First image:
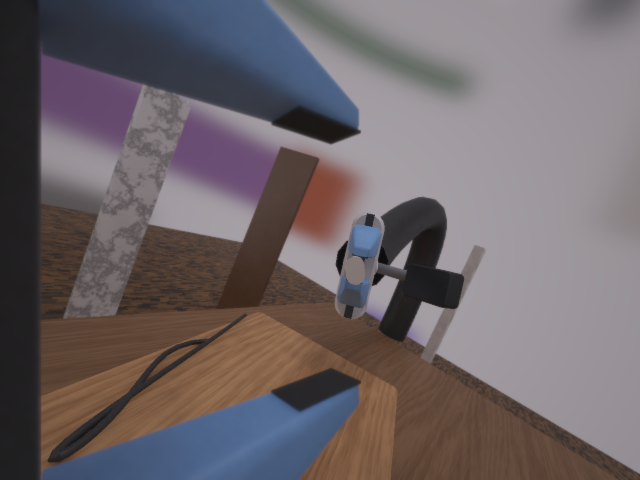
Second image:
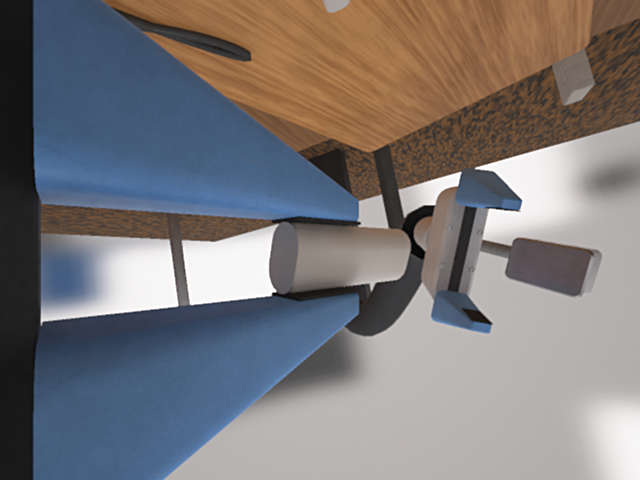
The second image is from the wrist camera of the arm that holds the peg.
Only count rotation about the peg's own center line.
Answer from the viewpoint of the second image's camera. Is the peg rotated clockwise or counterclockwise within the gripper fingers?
Clockwise
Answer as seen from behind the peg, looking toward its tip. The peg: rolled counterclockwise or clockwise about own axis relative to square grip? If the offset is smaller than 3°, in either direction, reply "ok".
Clockwise
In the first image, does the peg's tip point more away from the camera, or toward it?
Toward
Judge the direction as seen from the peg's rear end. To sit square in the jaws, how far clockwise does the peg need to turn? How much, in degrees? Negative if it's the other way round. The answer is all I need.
-16
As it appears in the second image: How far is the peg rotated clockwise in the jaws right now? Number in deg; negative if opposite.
16
